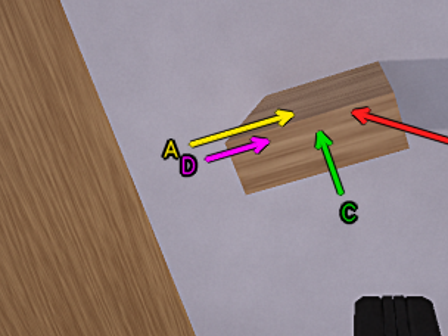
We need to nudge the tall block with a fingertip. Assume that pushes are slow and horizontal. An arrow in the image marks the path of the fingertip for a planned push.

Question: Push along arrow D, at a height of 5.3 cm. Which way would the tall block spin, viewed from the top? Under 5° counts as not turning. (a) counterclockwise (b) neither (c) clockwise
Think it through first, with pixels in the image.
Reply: The push goes from [207, 159] to [266, 141].
In the image, it goes mostly right.
The center of mass is at [323, 116]. Projected to the push's height, it's at [321, 125].
The push's line passes through the center of mass.
Pushing right, through the center of mass, slides it with almost no turn.
Answer: b
